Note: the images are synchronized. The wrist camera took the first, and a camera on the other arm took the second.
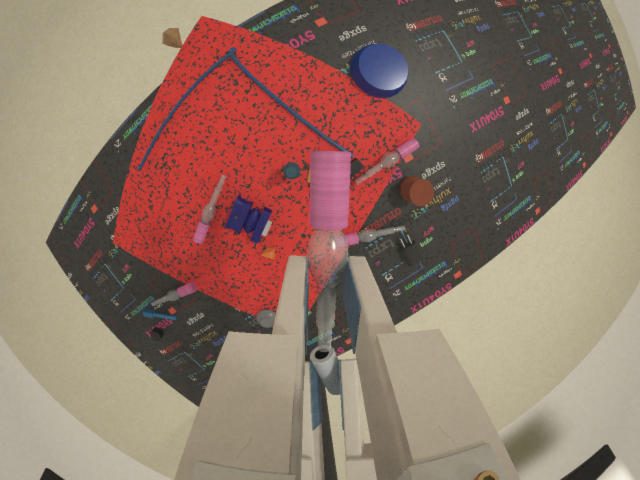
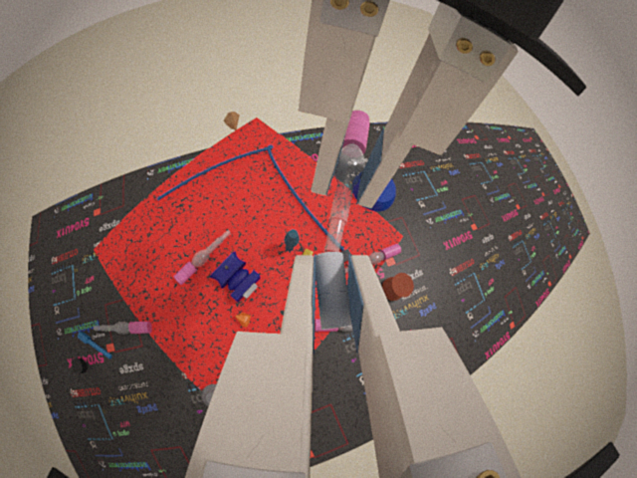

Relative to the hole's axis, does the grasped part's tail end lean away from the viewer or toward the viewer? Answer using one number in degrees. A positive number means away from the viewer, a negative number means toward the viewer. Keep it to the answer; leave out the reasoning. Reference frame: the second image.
5
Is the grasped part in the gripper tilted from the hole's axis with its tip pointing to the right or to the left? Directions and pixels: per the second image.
left
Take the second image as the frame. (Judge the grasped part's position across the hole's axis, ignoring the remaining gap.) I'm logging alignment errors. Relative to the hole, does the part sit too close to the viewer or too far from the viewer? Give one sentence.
It sits too far from the viewer.
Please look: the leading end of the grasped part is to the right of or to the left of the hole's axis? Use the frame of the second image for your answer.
right
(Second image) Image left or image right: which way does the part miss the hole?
Image right
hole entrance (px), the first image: [321, 353]
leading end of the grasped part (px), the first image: [324, 347]
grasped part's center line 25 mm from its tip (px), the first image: [325, 314]
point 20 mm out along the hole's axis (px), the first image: [310, 330]
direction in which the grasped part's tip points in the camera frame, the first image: [-0.02, 0.94, 0.35]
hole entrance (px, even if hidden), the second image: [327, 256]
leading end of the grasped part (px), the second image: [331, 252]
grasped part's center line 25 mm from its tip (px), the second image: [339, 211]
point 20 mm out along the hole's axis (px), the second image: [323, 219]
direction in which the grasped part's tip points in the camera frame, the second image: [-0.22, 0.90, -0.38]
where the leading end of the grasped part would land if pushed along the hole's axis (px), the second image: [331, 256]
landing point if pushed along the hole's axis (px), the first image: [325, 350]
